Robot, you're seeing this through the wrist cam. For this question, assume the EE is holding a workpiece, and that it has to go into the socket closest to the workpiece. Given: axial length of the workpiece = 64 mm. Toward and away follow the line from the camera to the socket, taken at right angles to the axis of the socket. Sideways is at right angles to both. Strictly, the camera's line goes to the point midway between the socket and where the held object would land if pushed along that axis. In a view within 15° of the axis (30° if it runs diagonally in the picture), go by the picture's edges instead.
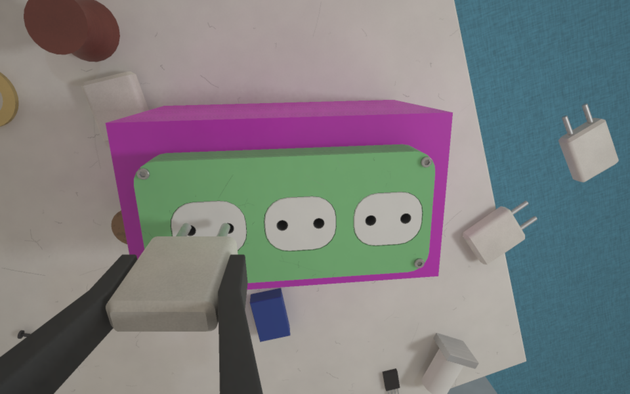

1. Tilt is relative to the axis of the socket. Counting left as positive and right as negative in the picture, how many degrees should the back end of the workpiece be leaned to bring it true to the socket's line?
-2°
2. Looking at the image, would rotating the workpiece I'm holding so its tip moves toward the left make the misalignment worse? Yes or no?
No
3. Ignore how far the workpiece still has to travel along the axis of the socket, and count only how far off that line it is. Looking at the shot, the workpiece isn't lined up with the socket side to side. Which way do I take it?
Right
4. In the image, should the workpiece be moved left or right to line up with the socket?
Right
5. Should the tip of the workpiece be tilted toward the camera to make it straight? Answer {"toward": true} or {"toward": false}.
{"toward": false}
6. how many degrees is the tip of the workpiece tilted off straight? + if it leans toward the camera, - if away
+10°
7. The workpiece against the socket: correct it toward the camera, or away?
away
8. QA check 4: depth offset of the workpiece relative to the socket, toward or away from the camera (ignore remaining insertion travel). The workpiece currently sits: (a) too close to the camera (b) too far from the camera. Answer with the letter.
a
